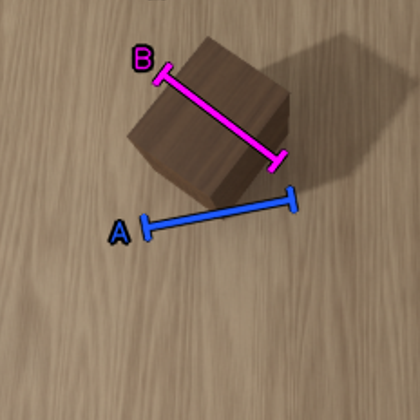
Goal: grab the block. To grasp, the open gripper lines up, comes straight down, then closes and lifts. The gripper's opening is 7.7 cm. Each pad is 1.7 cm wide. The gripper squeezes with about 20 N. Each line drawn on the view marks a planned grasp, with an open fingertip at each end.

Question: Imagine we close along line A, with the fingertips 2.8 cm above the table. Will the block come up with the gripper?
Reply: No
